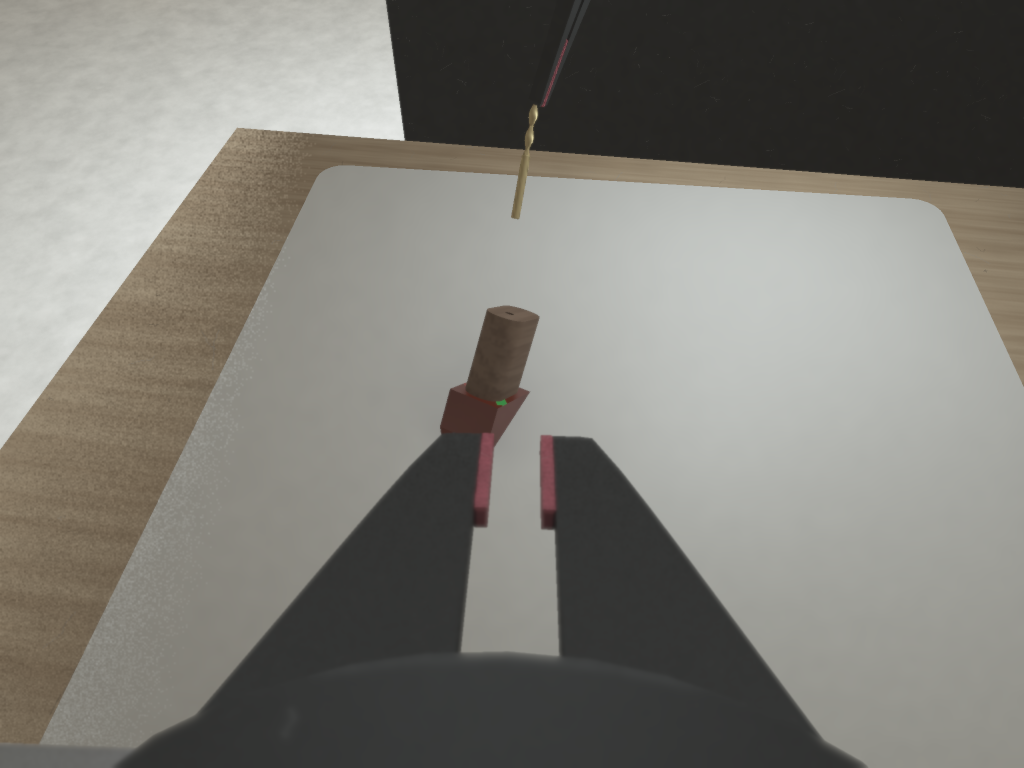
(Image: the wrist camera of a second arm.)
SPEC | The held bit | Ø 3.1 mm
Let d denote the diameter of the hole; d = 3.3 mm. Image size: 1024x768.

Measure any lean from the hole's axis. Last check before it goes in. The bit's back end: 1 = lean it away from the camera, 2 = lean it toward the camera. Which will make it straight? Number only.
2
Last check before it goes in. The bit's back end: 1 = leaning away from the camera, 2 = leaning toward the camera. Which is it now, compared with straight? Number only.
1
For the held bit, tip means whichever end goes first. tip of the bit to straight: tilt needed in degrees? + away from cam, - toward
+7°
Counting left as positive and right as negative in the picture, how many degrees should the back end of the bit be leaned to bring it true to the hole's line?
-6°
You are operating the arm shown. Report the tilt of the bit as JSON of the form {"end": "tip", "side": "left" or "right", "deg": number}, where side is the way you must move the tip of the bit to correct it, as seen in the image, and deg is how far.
{"end": "tip", "side": "left", "deg": 6}
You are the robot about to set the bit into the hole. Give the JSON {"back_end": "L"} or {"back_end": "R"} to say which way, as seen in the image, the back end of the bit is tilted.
{"back_end": "L"}
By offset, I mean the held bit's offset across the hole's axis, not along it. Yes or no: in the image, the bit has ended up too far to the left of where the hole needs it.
Yes
